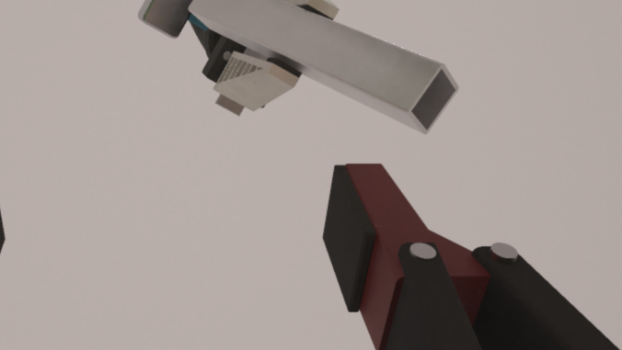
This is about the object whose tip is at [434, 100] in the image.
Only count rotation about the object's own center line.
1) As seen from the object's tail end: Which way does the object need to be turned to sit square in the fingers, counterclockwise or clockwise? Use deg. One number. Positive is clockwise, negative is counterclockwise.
7
